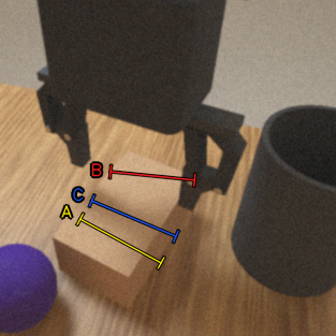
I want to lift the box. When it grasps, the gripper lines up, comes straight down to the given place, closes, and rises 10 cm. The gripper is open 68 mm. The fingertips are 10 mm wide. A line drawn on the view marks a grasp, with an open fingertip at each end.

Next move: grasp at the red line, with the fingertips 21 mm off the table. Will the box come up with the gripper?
No
